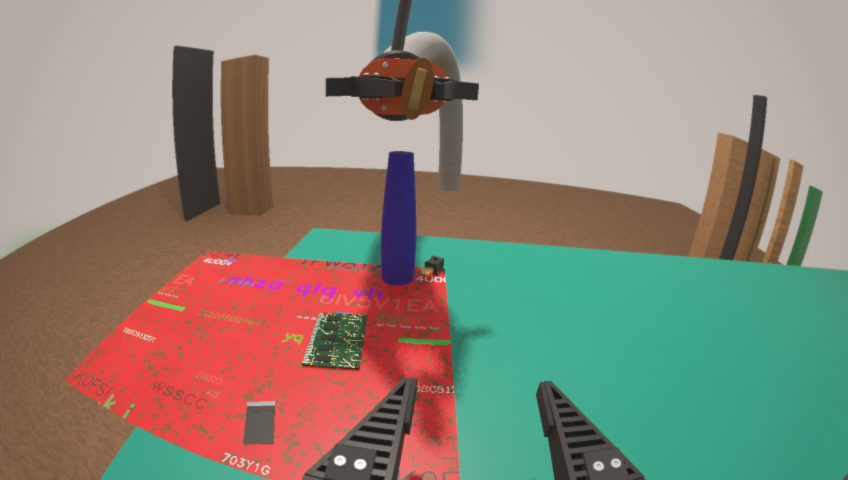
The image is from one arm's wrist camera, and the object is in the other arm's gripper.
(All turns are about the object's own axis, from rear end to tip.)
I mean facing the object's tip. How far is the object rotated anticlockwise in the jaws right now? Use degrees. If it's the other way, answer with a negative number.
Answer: -10
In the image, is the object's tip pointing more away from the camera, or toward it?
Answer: toward
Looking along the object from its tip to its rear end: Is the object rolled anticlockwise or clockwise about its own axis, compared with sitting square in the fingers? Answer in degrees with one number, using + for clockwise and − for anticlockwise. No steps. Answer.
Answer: +10
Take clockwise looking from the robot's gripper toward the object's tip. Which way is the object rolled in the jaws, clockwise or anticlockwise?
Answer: anticlockwise
